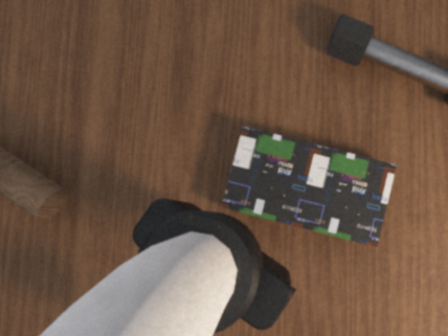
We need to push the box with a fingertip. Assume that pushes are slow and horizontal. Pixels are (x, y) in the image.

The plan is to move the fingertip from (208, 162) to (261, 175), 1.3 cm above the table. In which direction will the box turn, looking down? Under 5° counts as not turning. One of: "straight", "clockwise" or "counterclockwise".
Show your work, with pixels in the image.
In the image, it goes mostly right.
The center of mass is at (308, 187).
The push's line passes through the center of mass.
Pushing right, through the center of mass, slides it with almost no turn.
Answer: straight
